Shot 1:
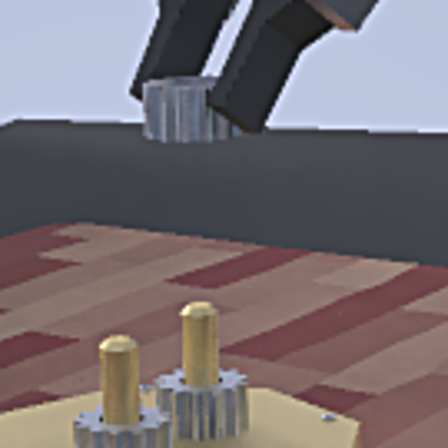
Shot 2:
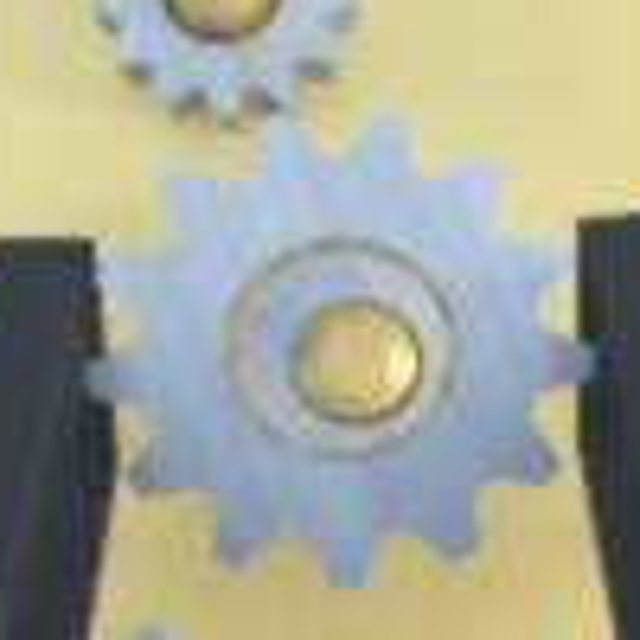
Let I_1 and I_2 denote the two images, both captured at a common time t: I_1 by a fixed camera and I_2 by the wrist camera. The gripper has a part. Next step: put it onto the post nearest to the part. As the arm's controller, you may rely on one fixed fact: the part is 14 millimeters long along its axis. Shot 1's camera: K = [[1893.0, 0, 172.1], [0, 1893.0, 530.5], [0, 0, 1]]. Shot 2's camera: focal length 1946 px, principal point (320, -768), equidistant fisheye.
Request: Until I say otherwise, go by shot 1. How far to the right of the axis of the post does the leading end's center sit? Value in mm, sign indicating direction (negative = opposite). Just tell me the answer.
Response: -0.2
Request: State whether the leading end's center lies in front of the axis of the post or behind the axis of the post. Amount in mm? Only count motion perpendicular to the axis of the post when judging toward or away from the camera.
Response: In front, 0.1 mm
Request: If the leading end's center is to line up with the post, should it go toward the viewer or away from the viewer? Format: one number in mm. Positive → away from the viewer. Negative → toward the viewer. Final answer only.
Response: 0.1
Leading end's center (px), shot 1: (193, 134)
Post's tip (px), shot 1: (199, 305)
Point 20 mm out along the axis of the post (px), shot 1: (197, 236)
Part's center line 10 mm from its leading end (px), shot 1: (192, 97)
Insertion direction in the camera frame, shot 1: [0.03, 0.93, 0.36]
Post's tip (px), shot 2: (353, 360)
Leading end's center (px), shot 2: (343, 351)
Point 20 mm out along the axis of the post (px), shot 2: (350, 359)
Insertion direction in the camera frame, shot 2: [0.03, 0.55, 0.83]
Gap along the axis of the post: 48.7 mm
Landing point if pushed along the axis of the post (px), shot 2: (353, 358)
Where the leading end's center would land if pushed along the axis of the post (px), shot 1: (198, 305)
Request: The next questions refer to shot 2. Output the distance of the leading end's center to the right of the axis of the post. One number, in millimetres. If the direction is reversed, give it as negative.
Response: 0.0
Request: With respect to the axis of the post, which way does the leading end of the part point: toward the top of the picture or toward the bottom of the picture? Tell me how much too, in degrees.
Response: 0°
